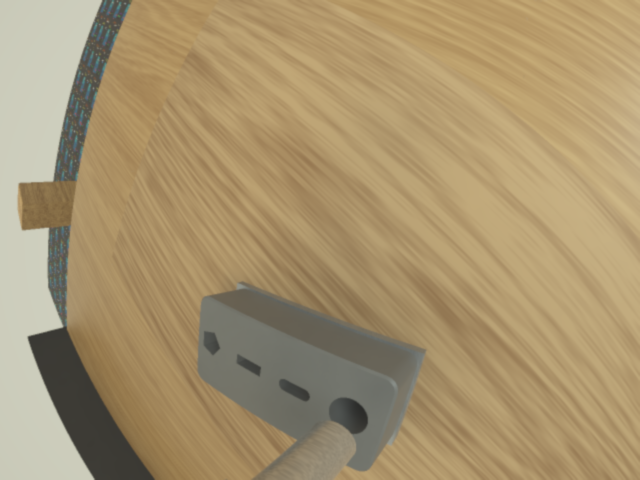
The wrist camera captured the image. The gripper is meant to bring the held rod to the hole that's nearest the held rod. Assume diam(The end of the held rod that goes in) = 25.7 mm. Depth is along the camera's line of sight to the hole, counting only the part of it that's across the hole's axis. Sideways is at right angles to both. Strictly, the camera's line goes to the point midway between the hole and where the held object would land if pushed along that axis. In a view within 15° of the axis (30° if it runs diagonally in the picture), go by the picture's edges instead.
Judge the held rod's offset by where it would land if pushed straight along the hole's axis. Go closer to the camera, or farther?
Farther.

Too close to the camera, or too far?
Too close.

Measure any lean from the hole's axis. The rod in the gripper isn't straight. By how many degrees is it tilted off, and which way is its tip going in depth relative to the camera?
2°, tip toward the camera

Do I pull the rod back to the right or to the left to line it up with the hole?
left

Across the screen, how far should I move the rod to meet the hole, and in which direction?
3.6 mm to the left

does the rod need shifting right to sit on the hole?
no
